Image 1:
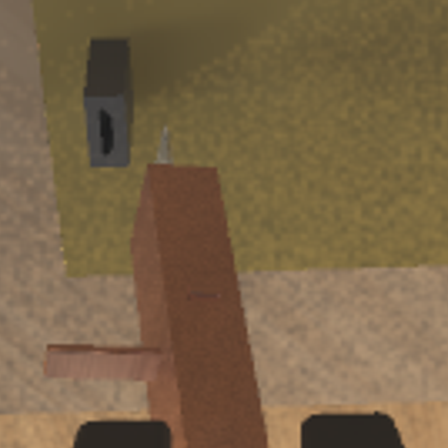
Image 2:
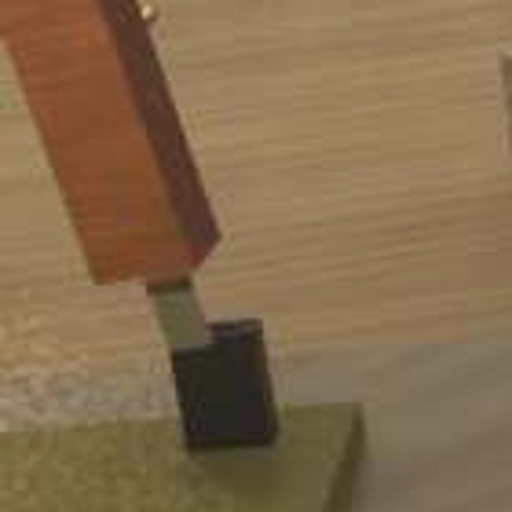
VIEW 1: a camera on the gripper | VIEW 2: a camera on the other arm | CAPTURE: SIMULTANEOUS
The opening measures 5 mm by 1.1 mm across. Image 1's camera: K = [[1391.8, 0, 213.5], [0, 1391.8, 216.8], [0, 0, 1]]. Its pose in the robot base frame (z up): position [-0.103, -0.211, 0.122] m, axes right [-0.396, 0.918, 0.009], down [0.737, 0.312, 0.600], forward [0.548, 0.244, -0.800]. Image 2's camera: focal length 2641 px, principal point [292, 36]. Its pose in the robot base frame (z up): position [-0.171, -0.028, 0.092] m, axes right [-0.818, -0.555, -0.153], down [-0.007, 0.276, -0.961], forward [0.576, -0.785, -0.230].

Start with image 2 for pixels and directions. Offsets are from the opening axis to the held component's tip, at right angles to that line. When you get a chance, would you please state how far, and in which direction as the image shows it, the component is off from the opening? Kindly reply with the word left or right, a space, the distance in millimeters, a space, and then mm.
left 2 mm
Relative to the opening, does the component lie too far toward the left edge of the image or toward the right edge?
It lies too far toward the left edge.
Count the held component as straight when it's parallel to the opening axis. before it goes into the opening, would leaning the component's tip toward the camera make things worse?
no
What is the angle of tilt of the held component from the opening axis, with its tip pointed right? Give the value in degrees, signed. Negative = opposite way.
9
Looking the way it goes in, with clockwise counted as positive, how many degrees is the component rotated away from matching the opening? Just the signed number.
+13
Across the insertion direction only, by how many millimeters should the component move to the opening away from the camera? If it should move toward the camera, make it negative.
+5 mm
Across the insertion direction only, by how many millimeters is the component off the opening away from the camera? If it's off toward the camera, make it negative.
-5 mm
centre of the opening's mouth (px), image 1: [106, 132]
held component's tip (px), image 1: [163, 143]
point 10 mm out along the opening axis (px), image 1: [100, 198]
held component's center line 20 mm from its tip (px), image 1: [188, 310]
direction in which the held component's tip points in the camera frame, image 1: [-0.12, -0.70, 0.71]
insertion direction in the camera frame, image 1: [-0.01, -0.60, 0.80]
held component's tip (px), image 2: [189, 347]
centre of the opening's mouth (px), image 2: [214, 328]
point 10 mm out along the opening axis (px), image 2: [194, 216]
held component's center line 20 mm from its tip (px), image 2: [111, 131]
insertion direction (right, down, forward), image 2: [0.15, 0.96, 0.23]
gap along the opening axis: 0 mm
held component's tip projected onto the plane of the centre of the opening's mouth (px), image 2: [190, 351]
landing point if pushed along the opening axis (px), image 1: [163, 141]
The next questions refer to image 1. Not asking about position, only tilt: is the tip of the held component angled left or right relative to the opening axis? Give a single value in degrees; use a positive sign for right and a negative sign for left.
-7
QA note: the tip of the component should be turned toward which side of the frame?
Right
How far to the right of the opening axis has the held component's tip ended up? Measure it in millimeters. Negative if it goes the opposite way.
5
